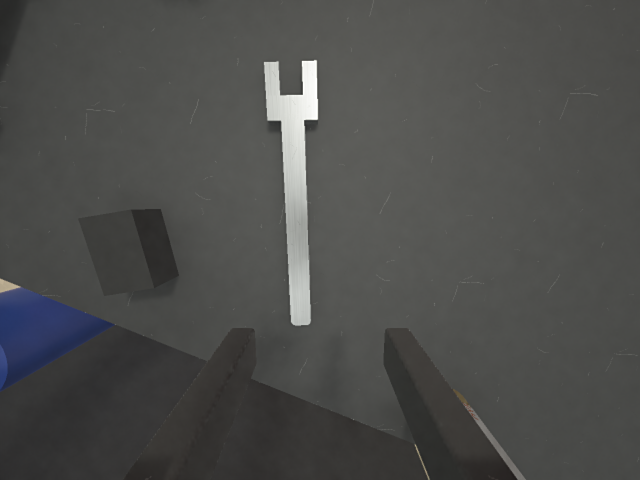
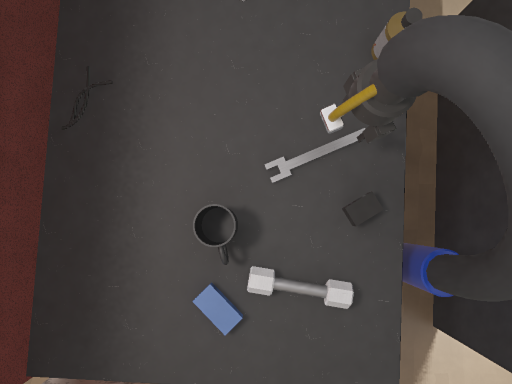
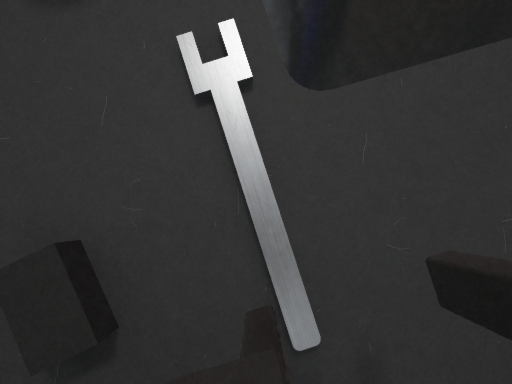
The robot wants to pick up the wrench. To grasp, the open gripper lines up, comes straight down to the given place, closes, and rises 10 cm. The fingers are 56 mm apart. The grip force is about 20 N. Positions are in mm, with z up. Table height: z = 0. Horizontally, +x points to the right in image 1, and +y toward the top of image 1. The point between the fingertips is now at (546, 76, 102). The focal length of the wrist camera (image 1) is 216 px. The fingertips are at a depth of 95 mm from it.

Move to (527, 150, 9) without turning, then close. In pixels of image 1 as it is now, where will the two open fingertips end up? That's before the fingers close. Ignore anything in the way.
(261, 190) and (330, 190)

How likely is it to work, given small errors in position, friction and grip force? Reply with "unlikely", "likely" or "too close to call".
too close to call

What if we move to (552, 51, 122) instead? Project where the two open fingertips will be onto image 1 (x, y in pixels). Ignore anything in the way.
(258, 444) and (412, 444)

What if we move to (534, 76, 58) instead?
(257, 302) and (344, 302)

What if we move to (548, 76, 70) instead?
(276, 311) and (371, 310)

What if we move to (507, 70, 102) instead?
(169, 361) and (296, 360)

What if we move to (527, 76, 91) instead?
(223, 332) and (338, 332)

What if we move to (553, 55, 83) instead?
(282, 358) and (385, 358)

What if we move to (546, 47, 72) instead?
(273, 358) and (366, 357)
